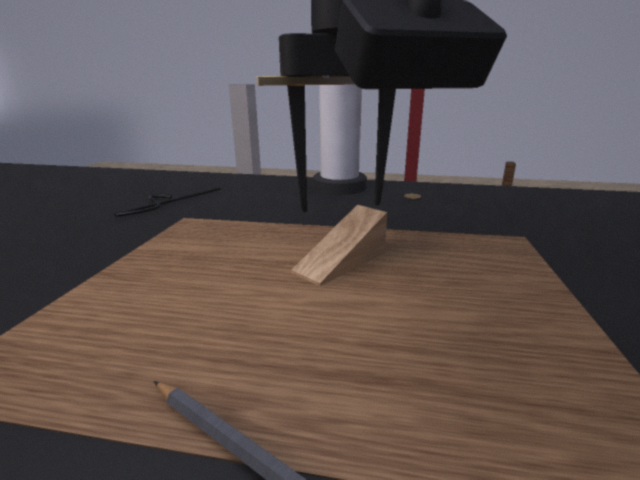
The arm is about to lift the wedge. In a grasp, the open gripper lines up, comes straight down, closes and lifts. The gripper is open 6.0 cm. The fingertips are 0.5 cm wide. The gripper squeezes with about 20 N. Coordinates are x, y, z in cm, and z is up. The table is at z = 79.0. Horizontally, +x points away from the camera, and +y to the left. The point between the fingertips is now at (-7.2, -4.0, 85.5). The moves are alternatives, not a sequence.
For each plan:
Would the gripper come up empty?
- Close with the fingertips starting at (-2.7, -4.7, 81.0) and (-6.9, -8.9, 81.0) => Yes
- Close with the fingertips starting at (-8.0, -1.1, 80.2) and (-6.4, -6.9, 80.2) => Yes
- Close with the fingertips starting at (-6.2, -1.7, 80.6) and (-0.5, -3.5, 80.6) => Yes
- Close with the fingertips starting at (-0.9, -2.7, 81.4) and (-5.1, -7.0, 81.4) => No
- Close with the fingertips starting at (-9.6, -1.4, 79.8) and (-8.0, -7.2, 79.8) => Yes
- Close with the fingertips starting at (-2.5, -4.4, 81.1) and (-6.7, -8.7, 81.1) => Yes
